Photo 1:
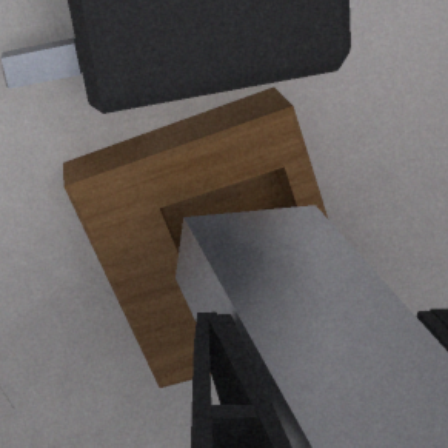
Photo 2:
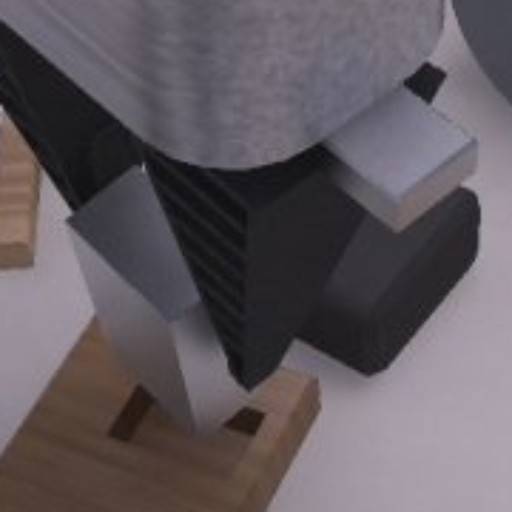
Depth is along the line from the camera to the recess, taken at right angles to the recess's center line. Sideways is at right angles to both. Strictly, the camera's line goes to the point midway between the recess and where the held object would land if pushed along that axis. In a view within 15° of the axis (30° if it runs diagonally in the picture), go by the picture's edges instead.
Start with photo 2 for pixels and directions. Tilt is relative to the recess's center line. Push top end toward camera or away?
away

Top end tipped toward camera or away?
toward

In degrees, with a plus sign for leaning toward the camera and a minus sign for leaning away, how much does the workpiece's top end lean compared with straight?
+11°

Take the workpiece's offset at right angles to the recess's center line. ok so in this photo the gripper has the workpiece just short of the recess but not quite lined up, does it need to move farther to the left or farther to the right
farther to the left

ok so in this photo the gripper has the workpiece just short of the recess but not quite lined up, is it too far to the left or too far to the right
too far to the right

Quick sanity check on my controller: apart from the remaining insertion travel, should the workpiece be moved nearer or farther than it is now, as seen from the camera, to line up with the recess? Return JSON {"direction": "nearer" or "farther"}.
{"direction": "nearer"}

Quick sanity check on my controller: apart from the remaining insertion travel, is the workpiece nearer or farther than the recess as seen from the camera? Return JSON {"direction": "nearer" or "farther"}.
{"direction": "farther"}

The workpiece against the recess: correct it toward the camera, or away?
toward the camera

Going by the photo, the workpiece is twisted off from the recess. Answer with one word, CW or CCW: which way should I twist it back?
CCW

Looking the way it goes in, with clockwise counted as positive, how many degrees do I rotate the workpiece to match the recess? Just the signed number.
-23
